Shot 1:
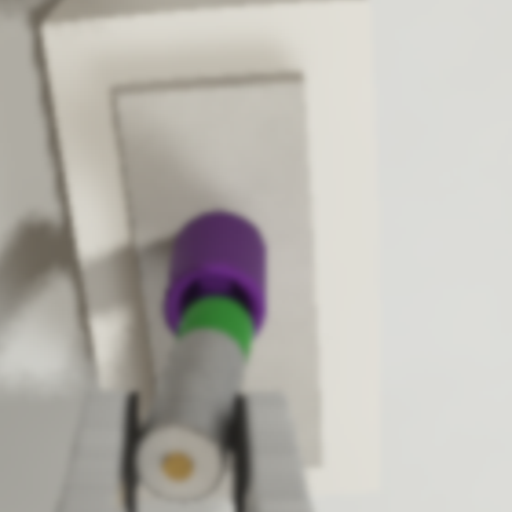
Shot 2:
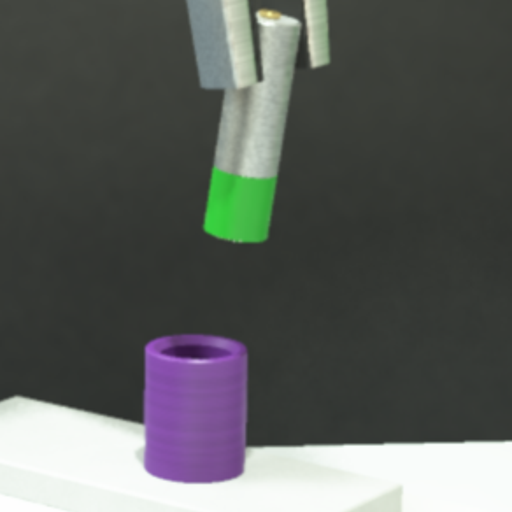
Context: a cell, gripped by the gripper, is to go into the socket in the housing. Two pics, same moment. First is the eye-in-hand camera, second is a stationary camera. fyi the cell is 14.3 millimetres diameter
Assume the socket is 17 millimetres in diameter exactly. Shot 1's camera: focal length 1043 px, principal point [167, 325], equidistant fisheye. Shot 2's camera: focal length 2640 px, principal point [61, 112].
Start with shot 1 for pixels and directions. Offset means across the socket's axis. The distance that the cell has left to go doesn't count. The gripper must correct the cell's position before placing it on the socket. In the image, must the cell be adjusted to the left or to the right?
To the left

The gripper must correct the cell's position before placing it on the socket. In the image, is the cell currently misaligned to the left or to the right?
To the right

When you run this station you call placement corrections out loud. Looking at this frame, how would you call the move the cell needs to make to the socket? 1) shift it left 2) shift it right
1

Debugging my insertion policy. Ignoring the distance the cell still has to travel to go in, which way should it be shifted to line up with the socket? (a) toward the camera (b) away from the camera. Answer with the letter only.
b

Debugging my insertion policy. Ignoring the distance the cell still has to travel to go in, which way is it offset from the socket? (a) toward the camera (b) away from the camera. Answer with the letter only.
a

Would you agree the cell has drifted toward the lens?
Yes

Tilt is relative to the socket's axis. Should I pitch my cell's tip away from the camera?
No.

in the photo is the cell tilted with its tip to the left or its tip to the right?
right

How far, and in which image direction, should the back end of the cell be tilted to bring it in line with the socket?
5° to the right
